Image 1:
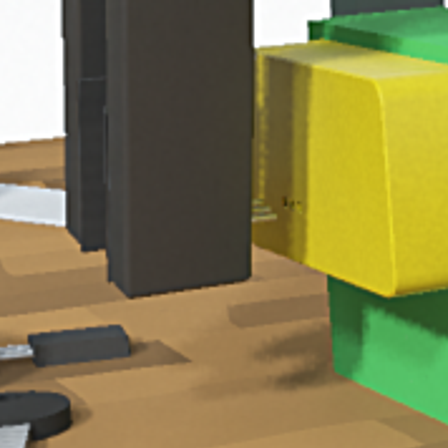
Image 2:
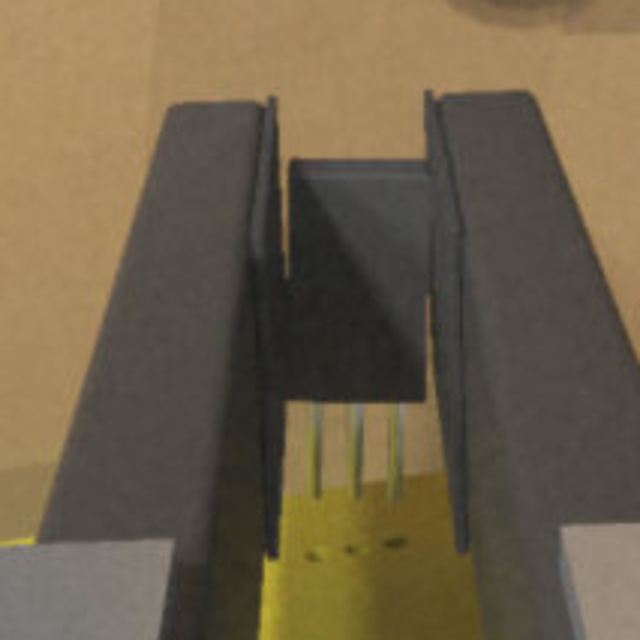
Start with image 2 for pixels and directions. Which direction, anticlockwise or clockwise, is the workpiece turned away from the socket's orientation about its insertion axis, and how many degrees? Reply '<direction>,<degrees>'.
clockwise,15

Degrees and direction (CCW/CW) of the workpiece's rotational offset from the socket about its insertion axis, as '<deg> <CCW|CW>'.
15 CW

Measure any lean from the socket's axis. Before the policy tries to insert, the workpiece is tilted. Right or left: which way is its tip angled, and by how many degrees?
Left, 3 degrees
